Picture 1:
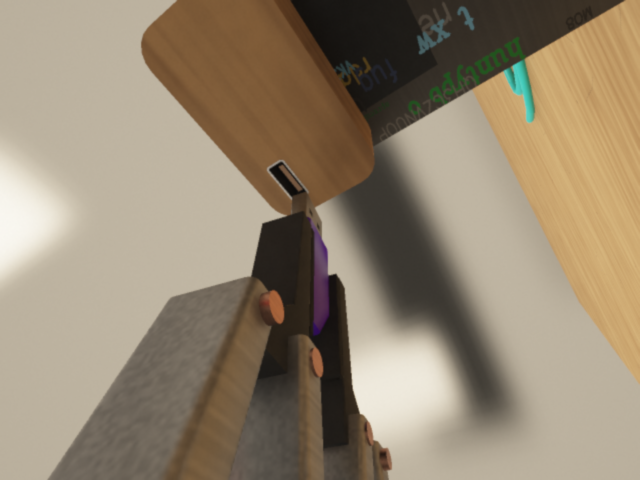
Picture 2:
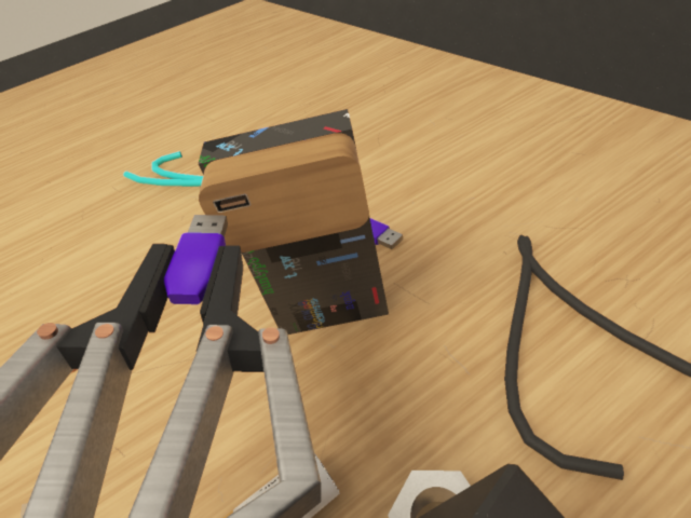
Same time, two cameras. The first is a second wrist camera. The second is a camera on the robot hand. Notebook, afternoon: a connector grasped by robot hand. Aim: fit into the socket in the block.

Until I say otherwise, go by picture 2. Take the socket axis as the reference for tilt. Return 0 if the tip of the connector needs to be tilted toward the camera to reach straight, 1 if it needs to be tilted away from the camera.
1

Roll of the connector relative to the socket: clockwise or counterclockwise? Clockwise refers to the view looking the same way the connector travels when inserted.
Clockwise

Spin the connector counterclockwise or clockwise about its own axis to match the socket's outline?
Counterclockwise

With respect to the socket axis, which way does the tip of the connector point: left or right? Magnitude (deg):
5 degrees right

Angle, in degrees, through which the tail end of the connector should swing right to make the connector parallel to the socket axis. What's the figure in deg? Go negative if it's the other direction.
5

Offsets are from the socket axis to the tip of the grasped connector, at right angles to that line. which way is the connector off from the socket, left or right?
left

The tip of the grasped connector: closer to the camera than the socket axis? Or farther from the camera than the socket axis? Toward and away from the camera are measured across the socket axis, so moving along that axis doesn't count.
Farther
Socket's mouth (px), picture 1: (288, 181)
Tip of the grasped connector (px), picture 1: (307, 209)
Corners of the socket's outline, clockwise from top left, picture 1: (267, 169), (281, 160), (307, 192), (294, 200)
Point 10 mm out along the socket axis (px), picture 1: (284, 200)
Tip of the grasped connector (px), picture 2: (211, 219)
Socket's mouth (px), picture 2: (232, 203)
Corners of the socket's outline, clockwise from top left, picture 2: (213, 201), (245, 194), (250, 205), (218, 211)
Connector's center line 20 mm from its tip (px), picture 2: (199, 255)
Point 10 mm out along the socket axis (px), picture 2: (229, 219)
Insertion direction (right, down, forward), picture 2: [-0.10, -0.68, 0.73]
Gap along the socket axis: 5.4 mm
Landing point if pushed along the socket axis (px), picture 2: (212, 210)
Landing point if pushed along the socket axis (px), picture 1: (308, 198)

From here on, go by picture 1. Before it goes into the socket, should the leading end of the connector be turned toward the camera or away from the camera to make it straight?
away
